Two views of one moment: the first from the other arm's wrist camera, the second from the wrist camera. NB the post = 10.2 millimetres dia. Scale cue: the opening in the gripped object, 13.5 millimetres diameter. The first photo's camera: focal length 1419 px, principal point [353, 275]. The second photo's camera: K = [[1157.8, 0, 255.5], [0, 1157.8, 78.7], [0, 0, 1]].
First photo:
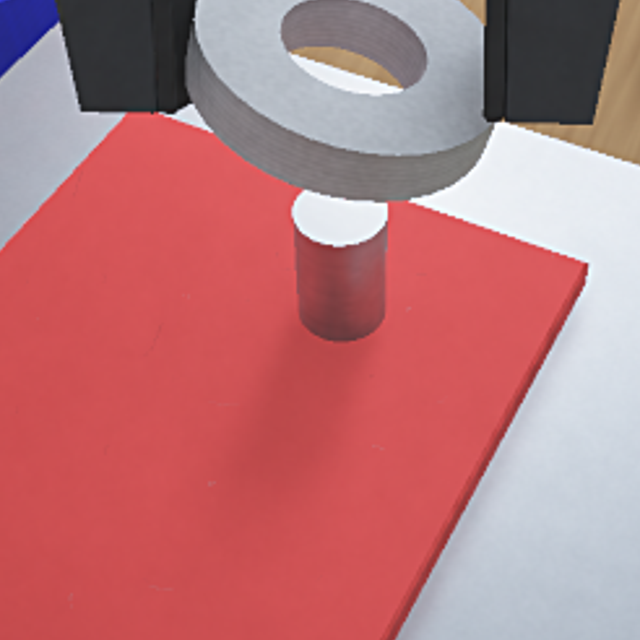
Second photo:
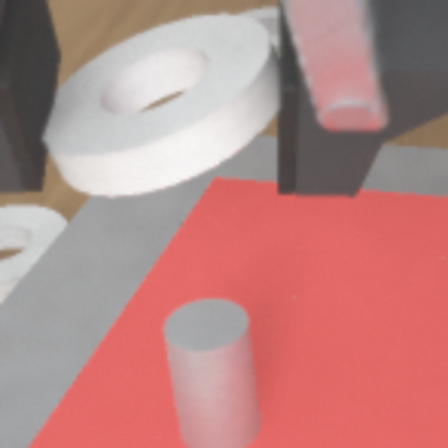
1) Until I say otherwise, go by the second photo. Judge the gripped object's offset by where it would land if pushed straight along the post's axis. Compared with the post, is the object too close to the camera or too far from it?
Too far
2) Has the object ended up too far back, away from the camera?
Yes
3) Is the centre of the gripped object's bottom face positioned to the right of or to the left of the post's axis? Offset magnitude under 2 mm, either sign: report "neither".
neither
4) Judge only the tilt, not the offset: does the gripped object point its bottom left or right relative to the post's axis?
right
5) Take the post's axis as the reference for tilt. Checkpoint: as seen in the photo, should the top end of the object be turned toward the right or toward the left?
right
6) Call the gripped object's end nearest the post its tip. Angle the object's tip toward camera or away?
toward
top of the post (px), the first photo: [340, 211]
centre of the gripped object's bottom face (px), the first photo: [339, 93]
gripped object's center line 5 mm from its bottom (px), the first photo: [352, 51]
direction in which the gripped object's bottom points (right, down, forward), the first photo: [-0.25, 0.67, 0.70]
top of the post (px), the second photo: [205, 324]
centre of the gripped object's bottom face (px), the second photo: [172, 120]
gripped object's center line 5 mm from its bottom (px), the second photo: [156, 85]
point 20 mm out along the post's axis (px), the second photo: [185, 180]
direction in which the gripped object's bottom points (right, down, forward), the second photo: [0.34, 0.82, 0.45]
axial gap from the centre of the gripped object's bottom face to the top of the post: 23.6 mm
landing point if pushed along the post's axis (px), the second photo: [196, 285]
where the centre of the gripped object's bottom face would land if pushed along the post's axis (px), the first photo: [342, 267]
